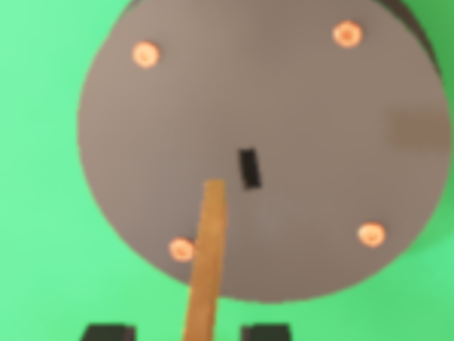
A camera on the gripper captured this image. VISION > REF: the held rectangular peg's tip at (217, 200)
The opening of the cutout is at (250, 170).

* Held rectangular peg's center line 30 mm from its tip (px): (200, 323)
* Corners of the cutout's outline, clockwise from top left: (238, 150), (255, 148), (262, 189), (244, 190)
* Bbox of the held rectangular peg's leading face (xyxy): [209, 178, 224, 221]
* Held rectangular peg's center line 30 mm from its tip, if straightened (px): (188, 325)
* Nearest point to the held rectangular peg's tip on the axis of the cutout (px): (234, 258)
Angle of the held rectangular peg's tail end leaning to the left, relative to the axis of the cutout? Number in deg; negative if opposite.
-3
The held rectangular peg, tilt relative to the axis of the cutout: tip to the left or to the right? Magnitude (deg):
Left, 3 degrees
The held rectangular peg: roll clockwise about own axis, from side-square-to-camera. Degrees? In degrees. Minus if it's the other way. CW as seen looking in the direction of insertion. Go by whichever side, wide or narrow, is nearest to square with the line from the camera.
-8
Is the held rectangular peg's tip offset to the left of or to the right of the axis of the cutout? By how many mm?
Left, 4.6 mm
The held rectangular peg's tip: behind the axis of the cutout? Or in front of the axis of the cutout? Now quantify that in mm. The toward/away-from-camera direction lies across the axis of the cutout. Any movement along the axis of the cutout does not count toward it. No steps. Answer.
In front, 10.1 mm
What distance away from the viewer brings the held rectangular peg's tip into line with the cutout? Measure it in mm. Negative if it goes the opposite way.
10.1
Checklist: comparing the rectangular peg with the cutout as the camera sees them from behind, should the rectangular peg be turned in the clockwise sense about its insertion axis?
No
